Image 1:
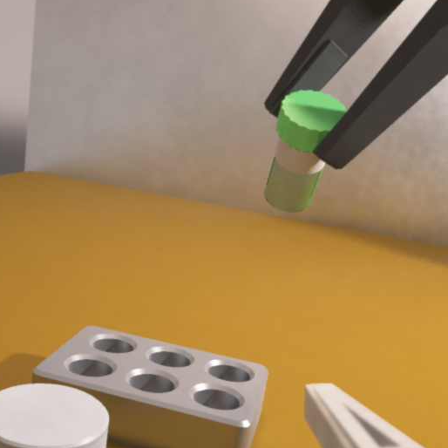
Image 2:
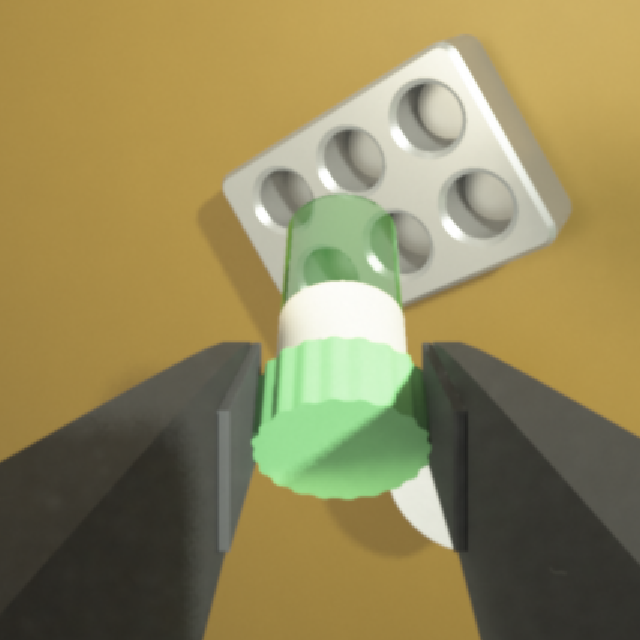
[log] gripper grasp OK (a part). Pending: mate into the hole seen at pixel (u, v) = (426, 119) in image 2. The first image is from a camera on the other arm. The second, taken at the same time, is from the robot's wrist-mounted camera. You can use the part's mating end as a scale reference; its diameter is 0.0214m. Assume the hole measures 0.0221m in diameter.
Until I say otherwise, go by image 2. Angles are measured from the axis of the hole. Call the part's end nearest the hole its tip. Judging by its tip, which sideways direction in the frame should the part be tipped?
Right
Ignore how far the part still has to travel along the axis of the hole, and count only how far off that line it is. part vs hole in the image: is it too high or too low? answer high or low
low
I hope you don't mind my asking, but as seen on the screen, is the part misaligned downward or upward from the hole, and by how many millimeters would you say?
Downward, 2 mm
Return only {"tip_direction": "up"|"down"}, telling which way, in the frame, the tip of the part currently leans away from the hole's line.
{"tip_direction": "up"}
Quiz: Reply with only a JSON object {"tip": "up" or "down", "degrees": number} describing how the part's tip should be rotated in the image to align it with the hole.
{"tip": "down", "degrees": 22}
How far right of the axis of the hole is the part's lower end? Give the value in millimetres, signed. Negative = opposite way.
+18
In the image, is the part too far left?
No
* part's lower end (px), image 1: (286, 197)
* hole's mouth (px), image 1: (229, 370)
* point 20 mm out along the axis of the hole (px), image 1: (235, 334)
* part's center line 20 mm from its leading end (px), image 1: (297, 163)
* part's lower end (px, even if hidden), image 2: (341, 232)
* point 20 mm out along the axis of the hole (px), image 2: (402, 132)
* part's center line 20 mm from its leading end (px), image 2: (341, 309)
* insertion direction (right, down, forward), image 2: [0.45, -0.26, 0.85]
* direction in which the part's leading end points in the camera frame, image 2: [0.00, -0.62, 0.78]
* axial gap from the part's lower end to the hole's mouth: 94 mm
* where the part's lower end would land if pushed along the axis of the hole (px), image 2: (481, 131)
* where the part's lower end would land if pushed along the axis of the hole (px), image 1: (252, 385)
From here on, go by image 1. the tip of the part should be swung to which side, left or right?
right
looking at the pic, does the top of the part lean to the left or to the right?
right
